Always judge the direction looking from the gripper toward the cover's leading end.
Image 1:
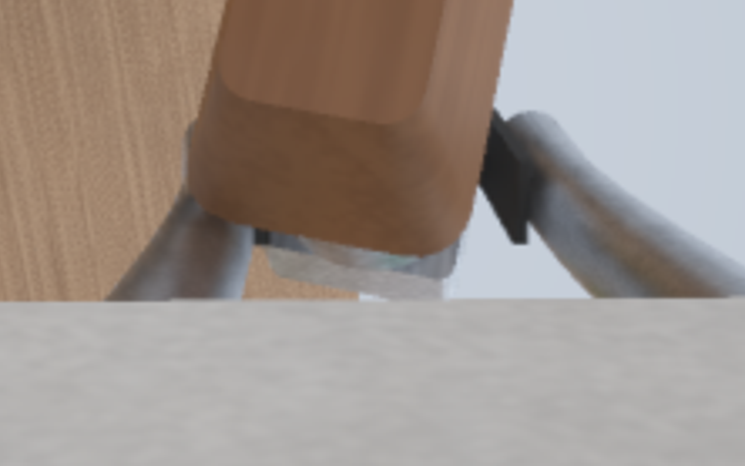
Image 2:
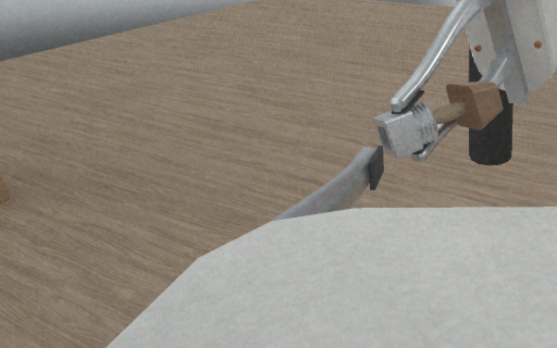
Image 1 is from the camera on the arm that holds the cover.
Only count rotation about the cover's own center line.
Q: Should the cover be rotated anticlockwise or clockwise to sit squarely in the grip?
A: anticlockwise
